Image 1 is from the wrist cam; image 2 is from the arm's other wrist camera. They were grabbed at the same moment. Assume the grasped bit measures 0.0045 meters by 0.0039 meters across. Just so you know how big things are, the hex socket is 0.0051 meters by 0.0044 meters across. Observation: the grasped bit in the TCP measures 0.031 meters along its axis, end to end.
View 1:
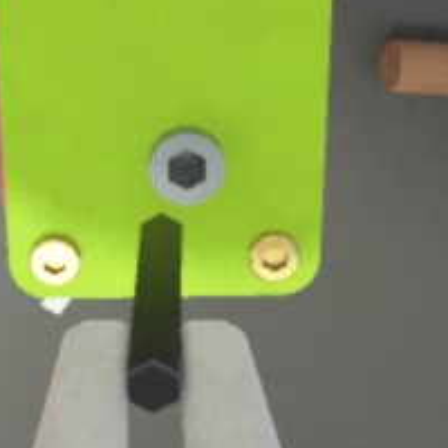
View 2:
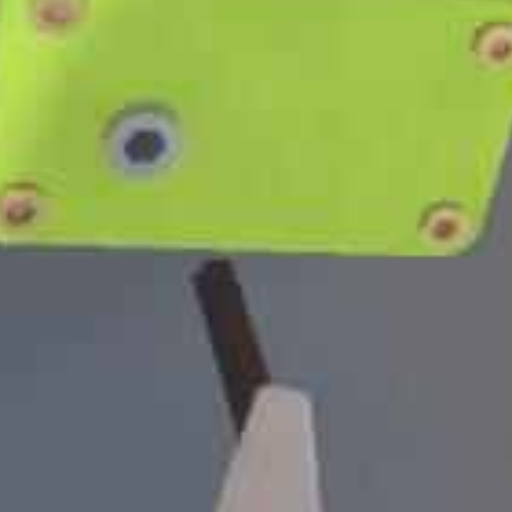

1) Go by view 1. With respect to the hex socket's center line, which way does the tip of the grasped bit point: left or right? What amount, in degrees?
2 degrees right
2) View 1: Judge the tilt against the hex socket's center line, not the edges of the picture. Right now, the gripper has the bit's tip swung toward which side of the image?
Right
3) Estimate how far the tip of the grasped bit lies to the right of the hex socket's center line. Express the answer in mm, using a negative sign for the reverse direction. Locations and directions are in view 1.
-3.1
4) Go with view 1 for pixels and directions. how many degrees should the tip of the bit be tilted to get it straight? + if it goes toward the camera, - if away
+3°
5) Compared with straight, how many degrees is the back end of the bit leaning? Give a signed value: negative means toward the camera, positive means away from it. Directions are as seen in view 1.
-3°
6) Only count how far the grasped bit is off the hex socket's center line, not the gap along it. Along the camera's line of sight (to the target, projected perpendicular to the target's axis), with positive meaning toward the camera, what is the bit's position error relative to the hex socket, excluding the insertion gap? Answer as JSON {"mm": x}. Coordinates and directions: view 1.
{"mm": 4.0}
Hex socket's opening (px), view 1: x=187, y=169
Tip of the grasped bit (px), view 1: x=161, y=233
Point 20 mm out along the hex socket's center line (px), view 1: x=194, y=245
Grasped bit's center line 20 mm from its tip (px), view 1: x=156, y=323
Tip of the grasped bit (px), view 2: x=214, y=275
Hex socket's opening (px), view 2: x=144, y=146
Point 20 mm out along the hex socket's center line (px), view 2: x=163, y=264
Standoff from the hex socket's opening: 25.4 mm
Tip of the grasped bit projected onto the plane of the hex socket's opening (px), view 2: x=184, y=123
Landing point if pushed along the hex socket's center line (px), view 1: x=157, y=139
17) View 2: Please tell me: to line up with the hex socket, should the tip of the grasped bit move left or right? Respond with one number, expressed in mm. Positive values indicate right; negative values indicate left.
-4.6
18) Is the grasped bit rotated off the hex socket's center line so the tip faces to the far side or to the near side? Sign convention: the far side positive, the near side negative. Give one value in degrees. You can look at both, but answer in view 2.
1
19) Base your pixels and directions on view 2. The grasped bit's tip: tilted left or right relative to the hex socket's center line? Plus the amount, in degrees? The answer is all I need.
4 degrees left
